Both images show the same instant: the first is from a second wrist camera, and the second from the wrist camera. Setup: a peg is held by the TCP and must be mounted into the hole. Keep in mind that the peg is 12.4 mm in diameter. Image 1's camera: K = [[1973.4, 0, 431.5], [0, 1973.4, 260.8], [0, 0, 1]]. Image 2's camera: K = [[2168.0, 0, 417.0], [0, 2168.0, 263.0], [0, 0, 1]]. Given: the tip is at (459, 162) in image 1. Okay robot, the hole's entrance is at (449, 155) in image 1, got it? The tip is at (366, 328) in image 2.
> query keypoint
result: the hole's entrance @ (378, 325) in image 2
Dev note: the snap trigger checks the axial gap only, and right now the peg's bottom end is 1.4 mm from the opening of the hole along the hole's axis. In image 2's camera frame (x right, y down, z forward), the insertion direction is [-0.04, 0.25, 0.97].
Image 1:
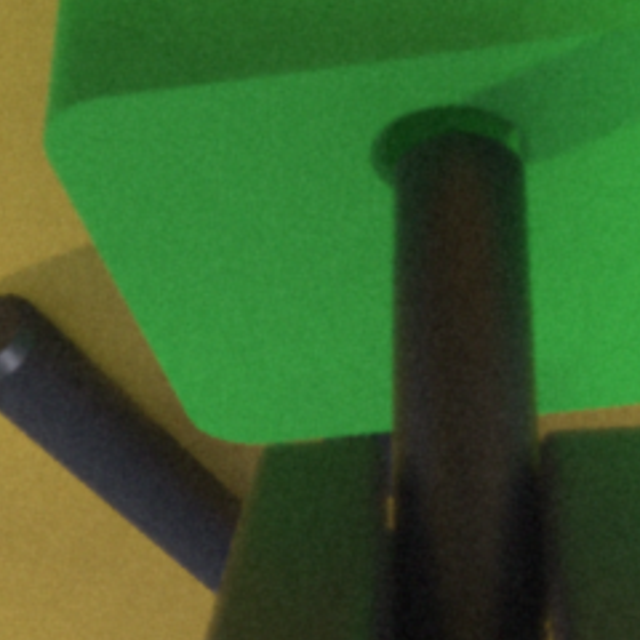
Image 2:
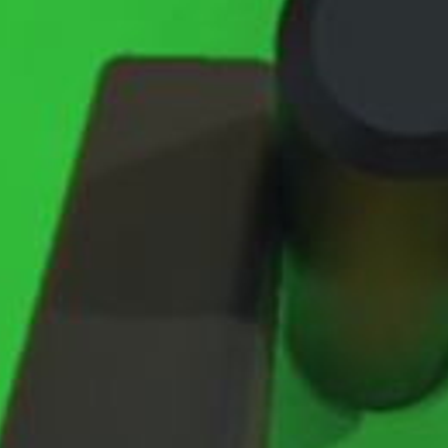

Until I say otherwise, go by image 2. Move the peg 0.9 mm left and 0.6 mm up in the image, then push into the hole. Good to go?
Not yet. That move goes the wrong way. Tilt the peg's rear end 2 degrees up in the image, pivoting on its tip. Move the peg 0.9 mm right and 0.6 mm up in the image. Then slide it straight in.
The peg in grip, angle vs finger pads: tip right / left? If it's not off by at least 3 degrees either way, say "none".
none
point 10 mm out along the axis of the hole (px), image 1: (452, 241)
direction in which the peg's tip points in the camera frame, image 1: [-0.01, -0.80, 0.60]
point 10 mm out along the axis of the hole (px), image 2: (381, 294)
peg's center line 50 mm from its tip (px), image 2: (394, 156)
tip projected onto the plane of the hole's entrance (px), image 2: (366, 332)
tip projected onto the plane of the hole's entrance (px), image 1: (458, 150)
